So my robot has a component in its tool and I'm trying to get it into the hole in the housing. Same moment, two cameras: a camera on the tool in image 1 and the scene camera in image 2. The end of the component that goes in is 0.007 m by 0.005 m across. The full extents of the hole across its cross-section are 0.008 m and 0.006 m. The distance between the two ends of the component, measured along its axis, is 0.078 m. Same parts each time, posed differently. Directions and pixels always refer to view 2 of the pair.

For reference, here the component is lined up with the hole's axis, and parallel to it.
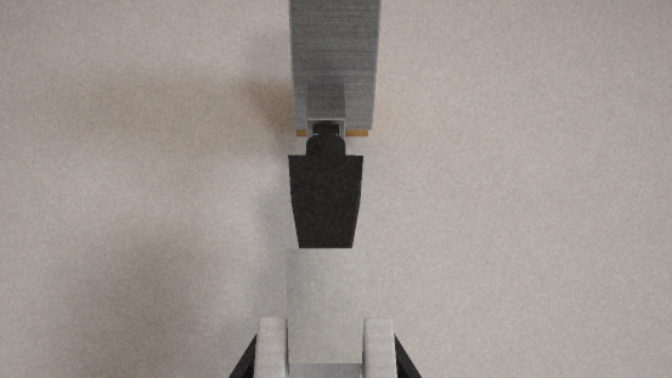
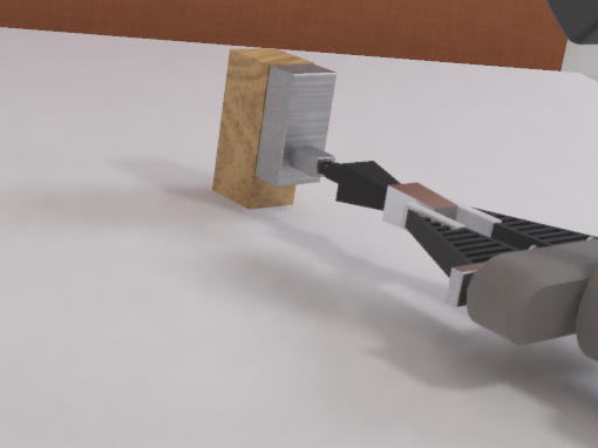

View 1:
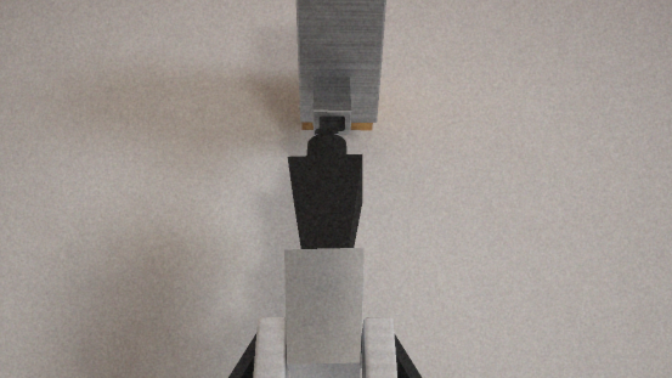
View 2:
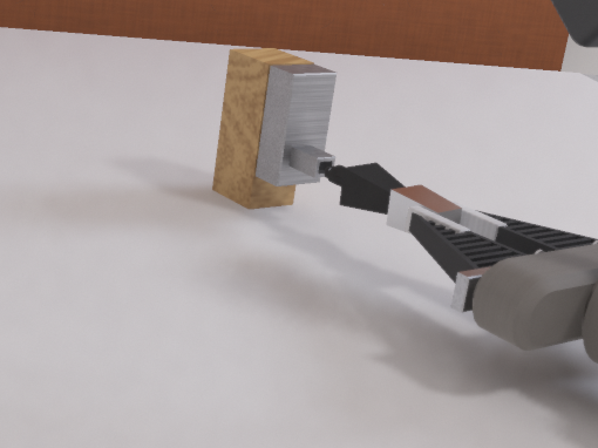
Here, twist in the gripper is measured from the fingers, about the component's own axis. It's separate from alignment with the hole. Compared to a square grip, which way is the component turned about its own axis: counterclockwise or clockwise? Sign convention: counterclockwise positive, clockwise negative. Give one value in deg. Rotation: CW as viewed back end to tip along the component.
3.0
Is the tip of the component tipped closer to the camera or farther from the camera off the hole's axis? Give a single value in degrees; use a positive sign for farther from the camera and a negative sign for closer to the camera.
0.1
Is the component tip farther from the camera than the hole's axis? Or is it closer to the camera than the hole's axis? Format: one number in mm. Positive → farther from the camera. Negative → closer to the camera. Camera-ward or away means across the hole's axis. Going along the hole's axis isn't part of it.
-1.5
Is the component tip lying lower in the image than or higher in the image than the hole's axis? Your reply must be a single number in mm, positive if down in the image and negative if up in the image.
0.6
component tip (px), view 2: (329, 170)

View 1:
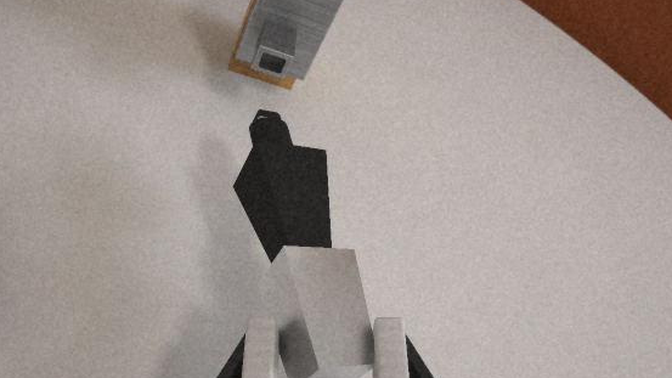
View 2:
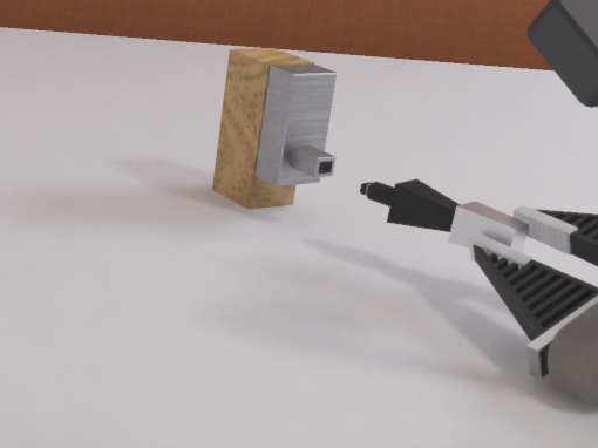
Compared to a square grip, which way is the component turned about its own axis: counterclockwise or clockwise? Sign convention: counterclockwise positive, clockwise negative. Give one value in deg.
-27.0
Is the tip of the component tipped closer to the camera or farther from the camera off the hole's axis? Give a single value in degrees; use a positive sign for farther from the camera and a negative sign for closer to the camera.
-15.7
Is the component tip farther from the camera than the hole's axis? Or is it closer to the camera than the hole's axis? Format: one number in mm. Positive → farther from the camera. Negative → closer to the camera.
1.1
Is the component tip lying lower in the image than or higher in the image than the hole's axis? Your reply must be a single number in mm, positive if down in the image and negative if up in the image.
0.9
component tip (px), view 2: (363, 187)

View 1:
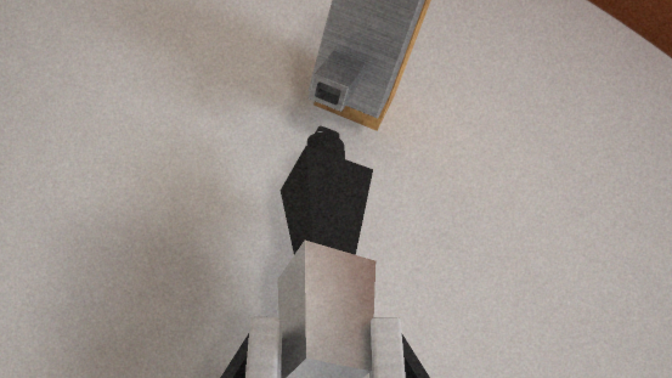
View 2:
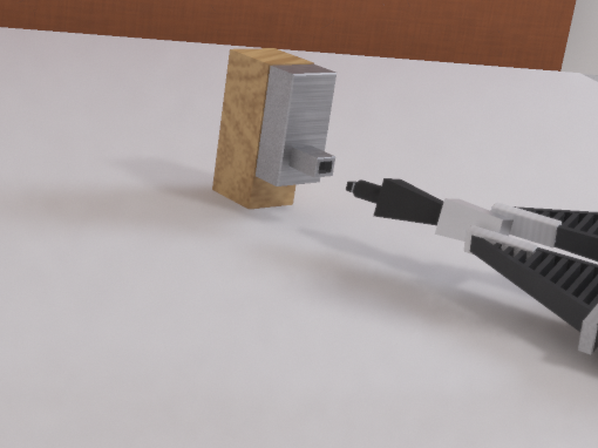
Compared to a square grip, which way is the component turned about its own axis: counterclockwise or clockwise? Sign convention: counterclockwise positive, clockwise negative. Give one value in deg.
-25.0
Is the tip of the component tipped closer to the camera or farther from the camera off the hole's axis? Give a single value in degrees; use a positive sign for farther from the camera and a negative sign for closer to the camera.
-18.7
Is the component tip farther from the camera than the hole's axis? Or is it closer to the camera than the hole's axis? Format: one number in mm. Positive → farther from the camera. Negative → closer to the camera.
6.9
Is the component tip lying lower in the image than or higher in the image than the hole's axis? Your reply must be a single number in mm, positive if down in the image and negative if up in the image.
3.1
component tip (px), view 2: (349, 185)

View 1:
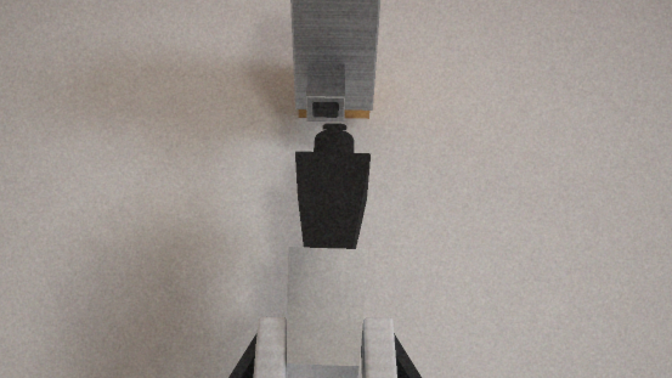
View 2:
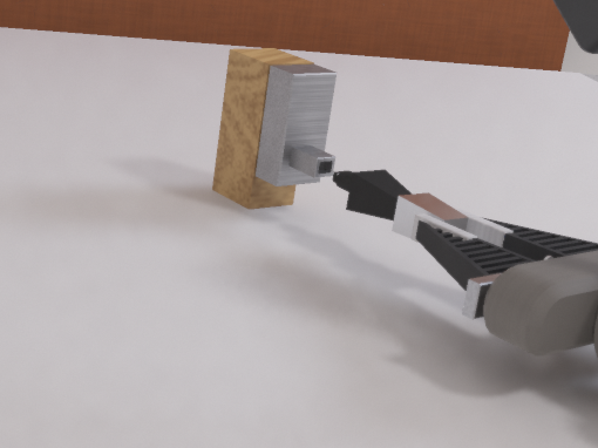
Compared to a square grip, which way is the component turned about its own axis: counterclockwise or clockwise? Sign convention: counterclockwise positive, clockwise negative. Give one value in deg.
0.0
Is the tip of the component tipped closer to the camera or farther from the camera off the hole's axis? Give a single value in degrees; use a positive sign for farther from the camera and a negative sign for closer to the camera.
0.8
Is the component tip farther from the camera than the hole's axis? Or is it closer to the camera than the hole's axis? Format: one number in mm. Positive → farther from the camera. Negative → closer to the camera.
3.6
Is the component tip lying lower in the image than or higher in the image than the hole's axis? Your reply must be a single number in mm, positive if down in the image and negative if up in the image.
1.1
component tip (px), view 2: (337, 175)

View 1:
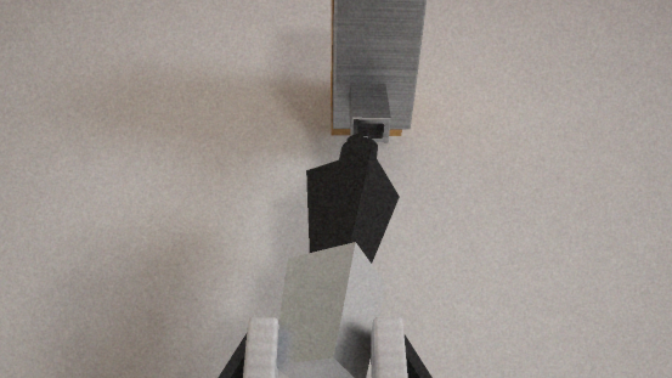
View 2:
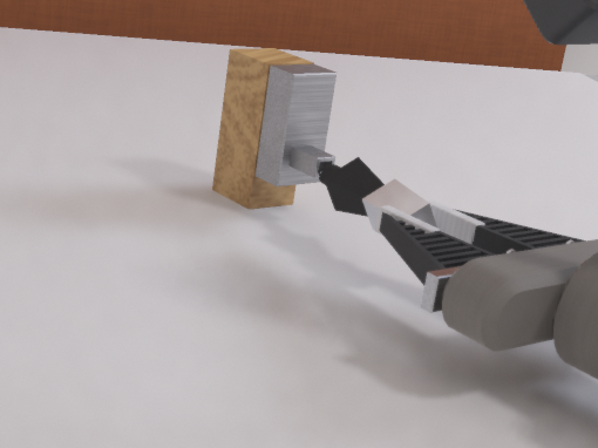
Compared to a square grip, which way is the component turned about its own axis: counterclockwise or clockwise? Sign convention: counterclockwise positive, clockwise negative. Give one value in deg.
29.6
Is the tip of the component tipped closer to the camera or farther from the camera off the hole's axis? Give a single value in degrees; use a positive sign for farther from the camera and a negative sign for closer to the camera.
8.6
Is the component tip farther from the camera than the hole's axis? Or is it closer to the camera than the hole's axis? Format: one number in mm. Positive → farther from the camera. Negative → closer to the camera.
-2.5
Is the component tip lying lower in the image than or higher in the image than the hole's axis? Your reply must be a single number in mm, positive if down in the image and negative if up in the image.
1.9
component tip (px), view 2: (323, 171)
